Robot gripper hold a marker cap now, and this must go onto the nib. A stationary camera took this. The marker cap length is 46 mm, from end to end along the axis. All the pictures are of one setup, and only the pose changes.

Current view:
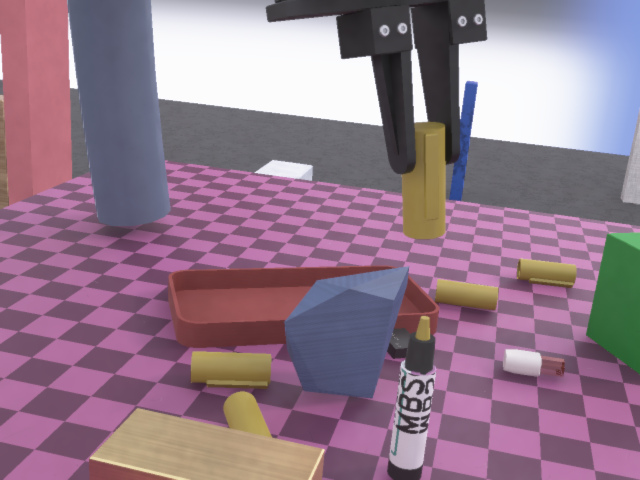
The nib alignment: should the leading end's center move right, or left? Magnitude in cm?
right, 0.54 cm
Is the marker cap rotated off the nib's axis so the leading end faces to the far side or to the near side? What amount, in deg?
far side, 3°
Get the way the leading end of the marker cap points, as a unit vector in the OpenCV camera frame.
[0.06, 0.93, 0.35]

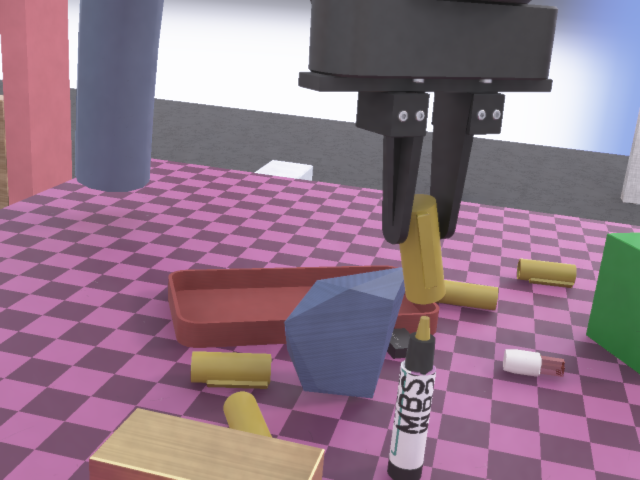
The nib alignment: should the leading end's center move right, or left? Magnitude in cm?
right, 0.13 cm
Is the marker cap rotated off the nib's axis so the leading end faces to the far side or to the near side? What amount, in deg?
far side, 11°
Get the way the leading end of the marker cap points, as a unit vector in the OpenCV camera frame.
[0.16, 0.88, 0.45]

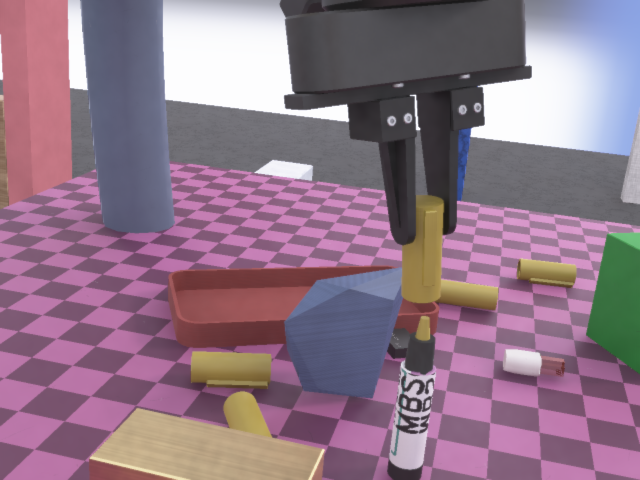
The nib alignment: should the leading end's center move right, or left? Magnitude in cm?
right, 0.33 cm
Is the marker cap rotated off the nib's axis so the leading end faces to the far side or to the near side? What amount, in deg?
far side, 4°
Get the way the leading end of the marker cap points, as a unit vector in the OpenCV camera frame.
[0.03, 0.93, 0.37]

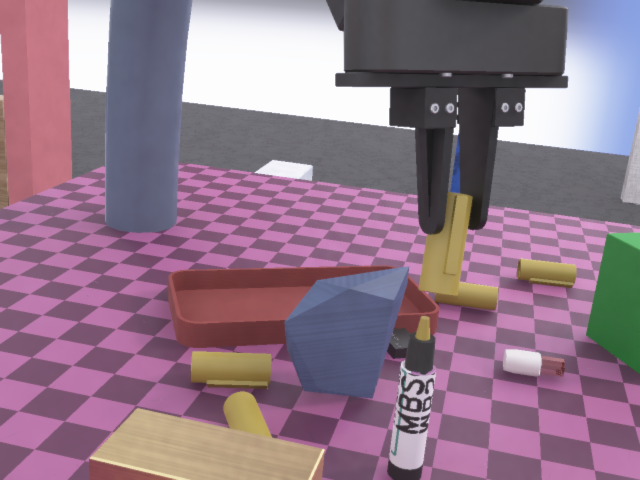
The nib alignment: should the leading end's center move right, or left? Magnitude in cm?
left, 0.42 cm
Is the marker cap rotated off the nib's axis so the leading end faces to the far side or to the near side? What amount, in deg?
near side, 20°
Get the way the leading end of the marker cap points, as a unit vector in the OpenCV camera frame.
[-0.15, 0.99, -0.01]

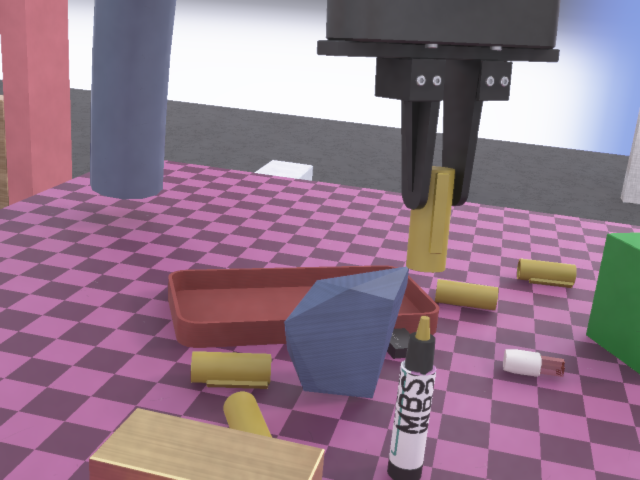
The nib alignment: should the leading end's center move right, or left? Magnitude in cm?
right, 0.29 cm
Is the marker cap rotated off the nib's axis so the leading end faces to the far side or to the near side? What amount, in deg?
near side, 7°
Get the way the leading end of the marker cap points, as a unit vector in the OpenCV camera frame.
[-0.06, 0.98, 0.20]

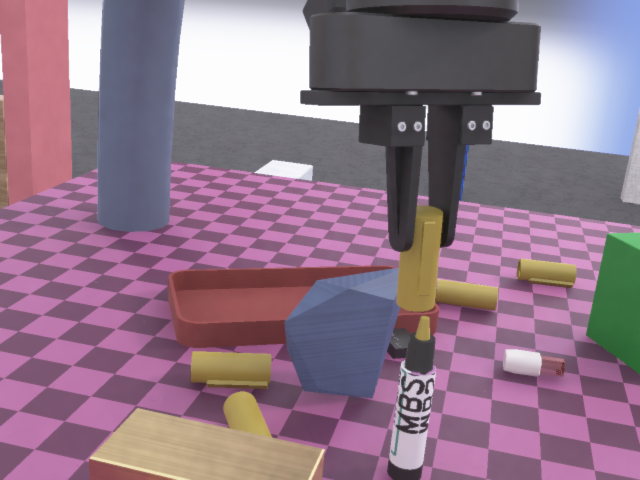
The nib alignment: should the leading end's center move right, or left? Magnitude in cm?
right, 0.55 cm
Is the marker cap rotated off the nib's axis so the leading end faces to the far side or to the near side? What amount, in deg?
far side, 3°
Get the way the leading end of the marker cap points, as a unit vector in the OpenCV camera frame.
[-0.03, 0.93, 0.37]

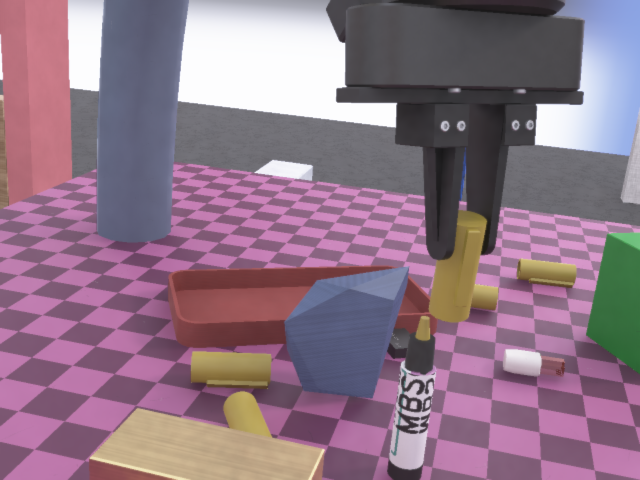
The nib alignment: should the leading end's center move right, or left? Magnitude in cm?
left, 1.01 cm
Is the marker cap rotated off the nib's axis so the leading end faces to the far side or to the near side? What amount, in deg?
far side, 6°
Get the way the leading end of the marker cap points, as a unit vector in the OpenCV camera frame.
[-0.08, 0.90, 0.42]

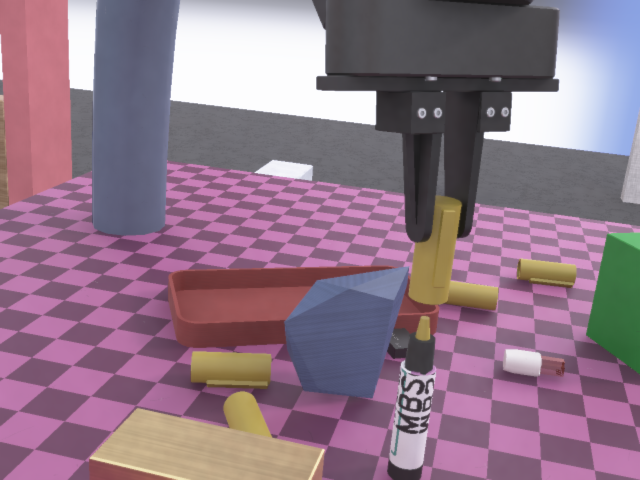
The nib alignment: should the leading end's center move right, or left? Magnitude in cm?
0.00 cm
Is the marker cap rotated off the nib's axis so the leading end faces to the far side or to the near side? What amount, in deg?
0°
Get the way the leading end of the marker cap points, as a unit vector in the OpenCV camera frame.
[-0.08, 0.94, 0.32]
